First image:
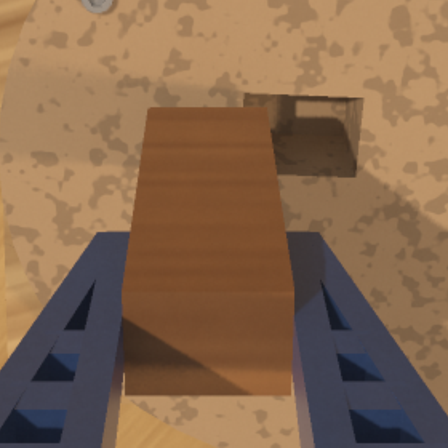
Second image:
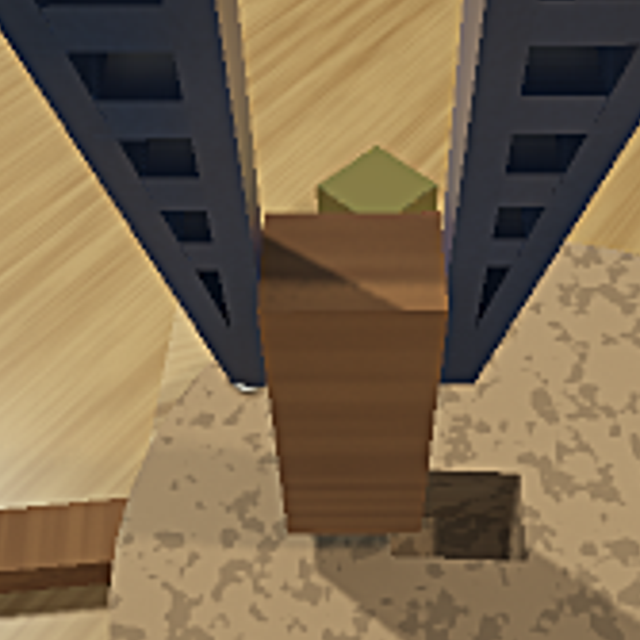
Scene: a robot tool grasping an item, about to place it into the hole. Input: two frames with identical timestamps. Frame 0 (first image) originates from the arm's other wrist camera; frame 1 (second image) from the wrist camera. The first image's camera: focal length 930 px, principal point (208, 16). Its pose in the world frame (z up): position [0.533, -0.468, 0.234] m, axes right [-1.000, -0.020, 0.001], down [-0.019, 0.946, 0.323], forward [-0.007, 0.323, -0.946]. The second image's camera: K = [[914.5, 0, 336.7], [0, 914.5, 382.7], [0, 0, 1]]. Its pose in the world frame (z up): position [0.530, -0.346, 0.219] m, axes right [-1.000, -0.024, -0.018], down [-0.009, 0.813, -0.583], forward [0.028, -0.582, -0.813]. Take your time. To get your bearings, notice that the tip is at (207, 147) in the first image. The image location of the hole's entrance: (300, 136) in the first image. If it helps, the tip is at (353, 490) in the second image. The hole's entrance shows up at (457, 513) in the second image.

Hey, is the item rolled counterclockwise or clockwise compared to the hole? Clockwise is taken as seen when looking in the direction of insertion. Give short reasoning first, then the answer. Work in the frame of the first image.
Across its tip, its midline runs from (148, 147) to (266, 146)
Matched to the hole, that would run from (148, 144) to (266, 149)
So it's rolled about 3° counterclockwise
=> counterclockwise
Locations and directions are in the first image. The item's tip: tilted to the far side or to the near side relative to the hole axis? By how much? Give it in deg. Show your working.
Tip at (207, 147)
30 mm back along its center line: (207, 263)
If it were straight, that would be at (207, 264)
The difference has a component of 0.7 px to the near side
At about 7.37 px/mm, that's 0.7 / 7.37 = 0.1 mm
Its back end leans asin(0.1 / 30) = 0° that way
=> 0°
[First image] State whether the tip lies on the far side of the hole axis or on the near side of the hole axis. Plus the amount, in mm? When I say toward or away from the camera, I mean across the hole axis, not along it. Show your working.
The first image: tip at (207, 147), hole at (300, 136)
The second image: tip at (353, 490), hole at (457, 513)
Let g be the gap along the axis, d the offset away from the first image's camera, and s the offset to the right in the first image
s ≈ -14.1 mm
In the first image it looks -1.1 mm out along the axis: 0.45 g + 0.89 d + 0.1 s = -1.1
In the second image it looks 0.2 mm out along the axis: 0.47 g - 0.83 d + 0.3 s = 0.2
Solving: g = 5.3 mm, d = -2.3 mm
=> near side, 2.3 mm
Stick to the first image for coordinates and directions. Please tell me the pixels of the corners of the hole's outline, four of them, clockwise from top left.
(243, 92), (364, 97), (355, 177), (239, 173)
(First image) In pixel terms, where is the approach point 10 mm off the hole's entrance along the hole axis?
(307, 167)
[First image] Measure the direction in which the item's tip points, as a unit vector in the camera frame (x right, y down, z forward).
[0.00, -0.32, 0.95]
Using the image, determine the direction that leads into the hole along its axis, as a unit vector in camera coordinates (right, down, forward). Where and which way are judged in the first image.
[0.00, -0.32, 0.95]
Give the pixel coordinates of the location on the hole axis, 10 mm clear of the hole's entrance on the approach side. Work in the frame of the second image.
(463, 477)
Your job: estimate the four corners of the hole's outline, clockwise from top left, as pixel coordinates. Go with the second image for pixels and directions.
(391, 468), (520, 472), (526, 561), (390, 556)
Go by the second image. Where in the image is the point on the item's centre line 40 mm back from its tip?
(352, 291)
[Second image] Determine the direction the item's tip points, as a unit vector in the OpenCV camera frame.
[0.02, 0.59, 0.81]
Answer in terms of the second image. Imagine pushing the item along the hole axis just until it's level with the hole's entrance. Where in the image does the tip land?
(353, 508)
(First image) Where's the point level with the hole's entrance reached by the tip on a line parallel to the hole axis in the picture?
(207, 131)
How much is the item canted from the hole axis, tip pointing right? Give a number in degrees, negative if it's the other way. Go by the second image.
0
